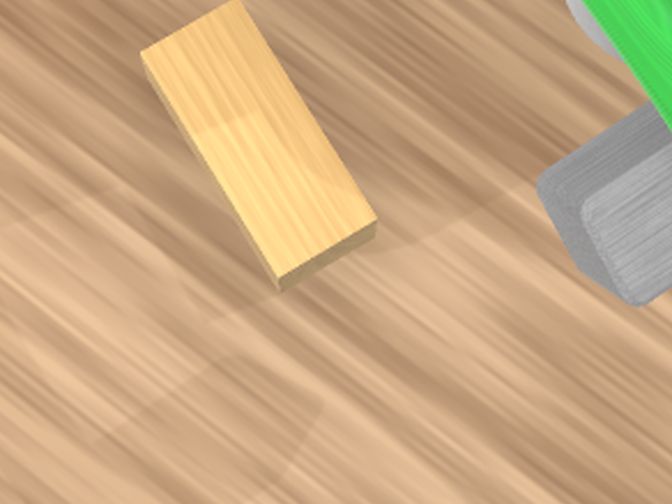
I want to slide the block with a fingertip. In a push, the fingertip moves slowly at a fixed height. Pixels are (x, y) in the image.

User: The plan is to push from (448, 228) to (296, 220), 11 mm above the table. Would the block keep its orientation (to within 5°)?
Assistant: No.
